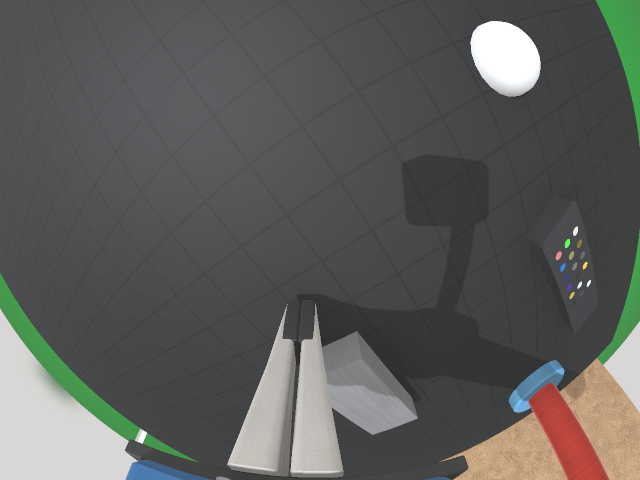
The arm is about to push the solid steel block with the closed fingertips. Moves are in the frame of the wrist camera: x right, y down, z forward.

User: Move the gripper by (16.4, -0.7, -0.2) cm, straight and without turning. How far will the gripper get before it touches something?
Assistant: All the way
